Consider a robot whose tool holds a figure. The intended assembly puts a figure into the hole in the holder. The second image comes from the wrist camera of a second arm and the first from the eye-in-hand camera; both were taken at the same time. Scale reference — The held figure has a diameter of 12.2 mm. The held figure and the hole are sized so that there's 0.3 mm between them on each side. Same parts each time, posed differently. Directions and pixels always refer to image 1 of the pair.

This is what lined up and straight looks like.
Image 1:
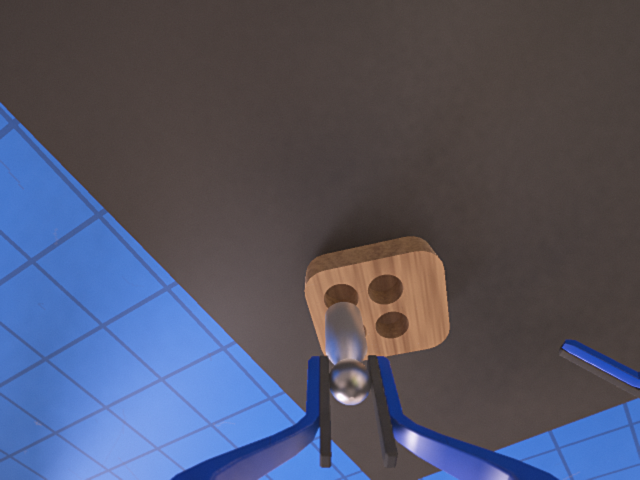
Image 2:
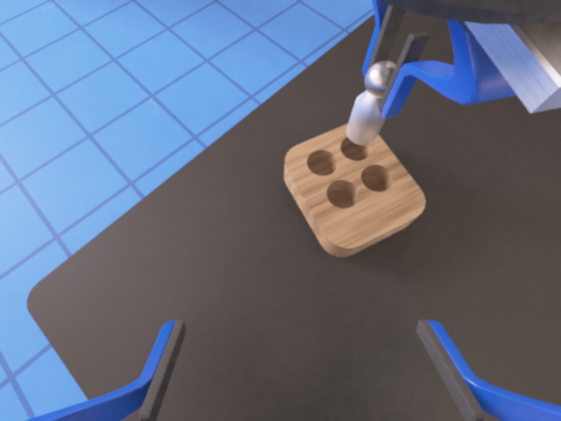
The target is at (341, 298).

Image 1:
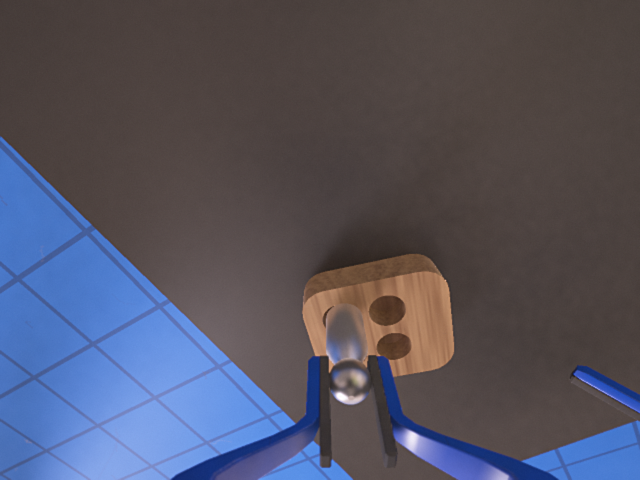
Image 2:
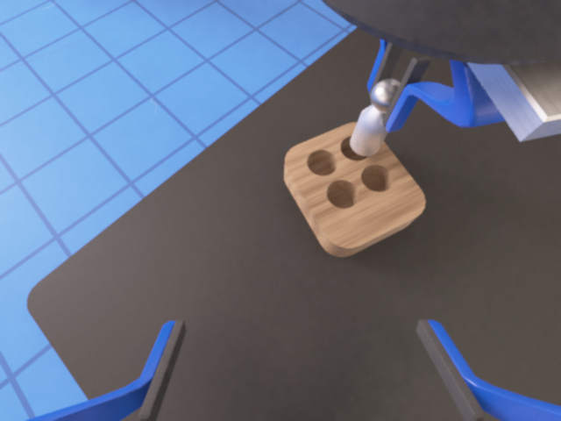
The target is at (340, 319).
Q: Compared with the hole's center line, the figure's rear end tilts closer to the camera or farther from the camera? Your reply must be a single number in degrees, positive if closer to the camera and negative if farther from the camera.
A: 2
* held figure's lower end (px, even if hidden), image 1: (344, 318)
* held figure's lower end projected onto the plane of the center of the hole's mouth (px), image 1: (343, 313)
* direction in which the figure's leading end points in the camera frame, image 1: [0.02, -0.37, 0.93]

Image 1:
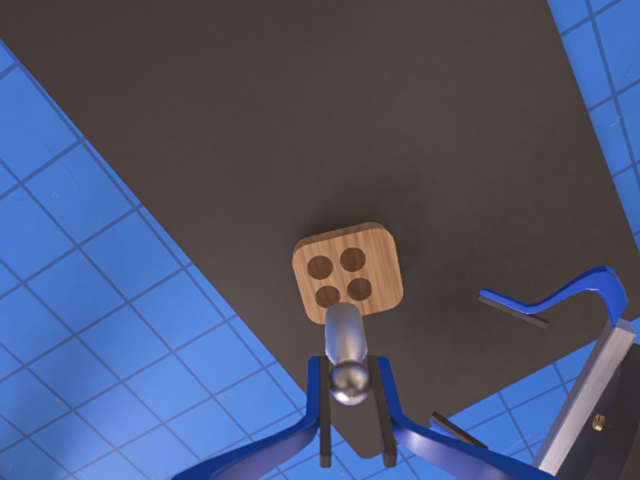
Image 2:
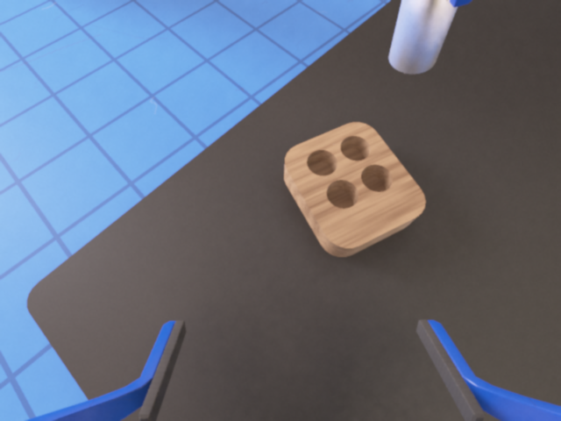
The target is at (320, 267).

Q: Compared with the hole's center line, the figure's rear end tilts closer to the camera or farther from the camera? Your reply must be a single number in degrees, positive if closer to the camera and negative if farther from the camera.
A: -6
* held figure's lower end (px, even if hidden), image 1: (343, 316)
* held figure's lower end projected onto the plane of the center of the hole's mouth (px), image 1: (331, 263)
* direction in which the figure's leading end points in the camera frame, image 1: [0.00, -0.41, 0.91]

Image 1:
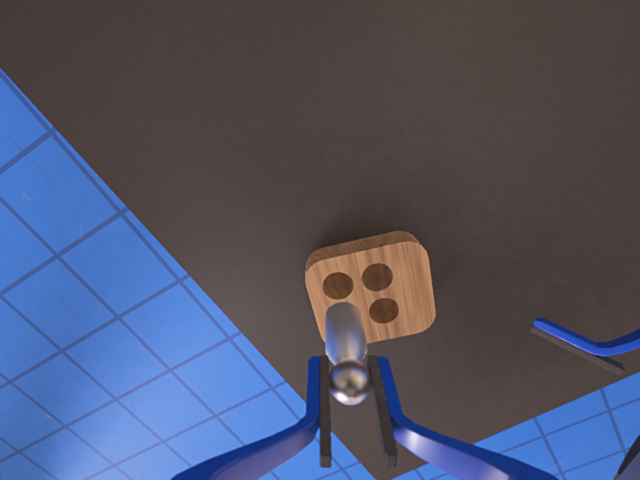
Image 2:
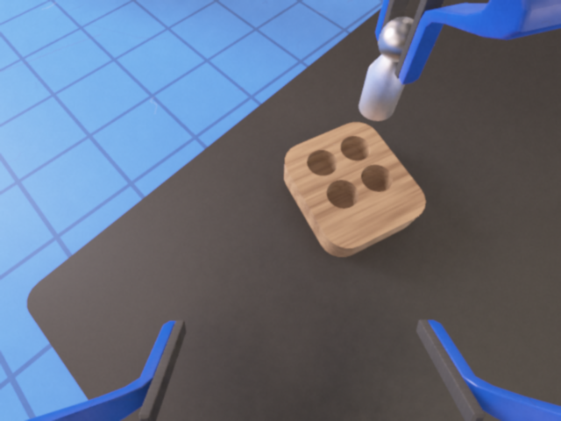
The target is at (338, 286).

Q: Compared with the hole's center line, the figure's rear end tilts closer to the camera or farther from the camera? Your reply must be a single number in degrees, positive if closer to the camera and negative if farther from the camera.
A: -3
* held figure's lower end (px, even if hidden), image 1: (343, 316)
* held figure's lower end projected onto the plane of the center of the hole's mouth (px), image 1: (338, 282)
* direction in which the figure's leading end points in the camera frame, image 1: [0.00, -0.41, 0.91]

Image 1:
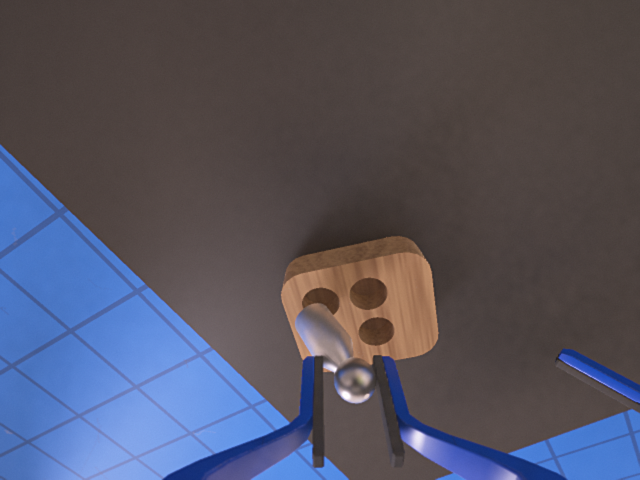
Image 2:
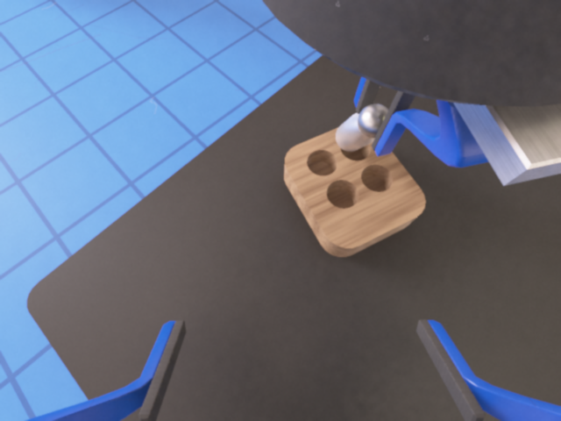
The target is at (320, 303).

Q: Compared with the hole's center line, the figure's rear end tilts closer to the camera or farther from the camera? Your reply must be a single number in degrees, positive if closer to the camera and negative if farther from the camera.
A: -2
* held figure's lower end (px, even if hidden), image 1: (311, 318)
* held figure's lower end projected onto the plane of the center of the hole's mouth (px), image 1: (311, 309)
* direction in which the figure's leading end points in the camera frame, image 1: [-0.44, -0.40, 0.80]
